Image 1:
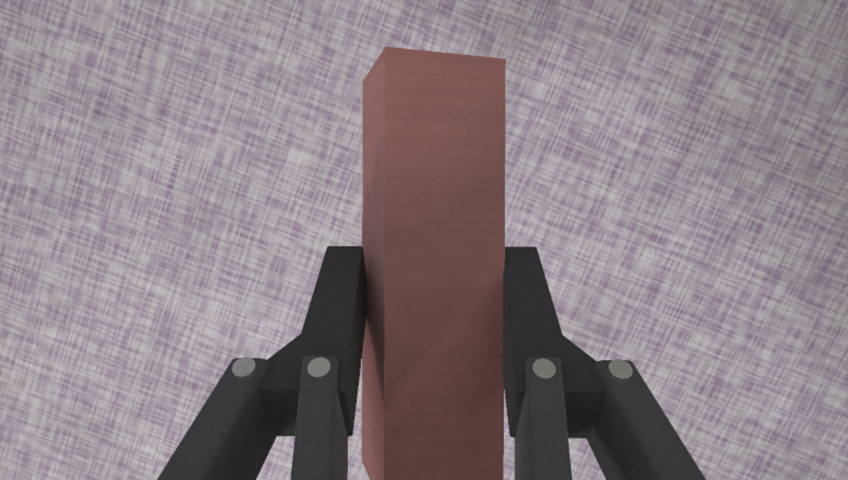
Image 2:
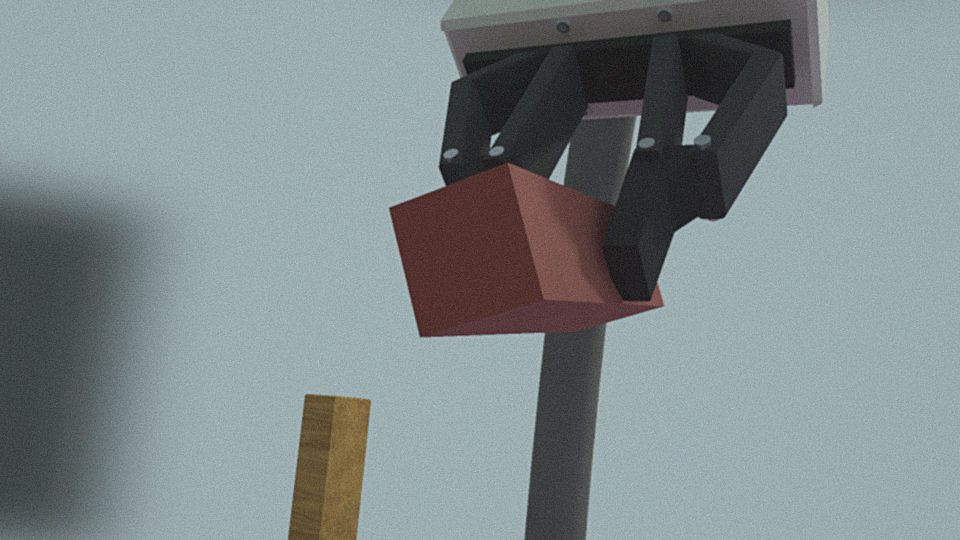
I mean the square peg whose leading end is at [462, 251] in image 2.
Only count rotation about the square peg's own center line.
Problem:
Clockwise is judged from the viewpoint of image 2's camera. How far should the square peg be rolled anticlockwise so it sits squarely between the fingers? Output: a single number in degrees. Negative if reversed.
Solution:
-17
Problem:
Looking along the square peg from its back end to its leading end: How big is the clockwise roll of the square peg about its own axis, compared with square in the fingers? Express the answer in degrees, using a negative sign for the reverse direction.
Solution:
17
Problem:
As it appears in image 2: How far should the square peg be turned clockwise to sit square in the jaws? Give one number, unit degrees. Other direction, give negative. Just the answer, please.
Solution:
17
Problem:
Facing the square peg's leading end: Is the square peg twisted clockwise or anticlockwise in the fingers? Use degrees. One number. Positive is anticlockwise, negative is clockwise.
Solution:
17
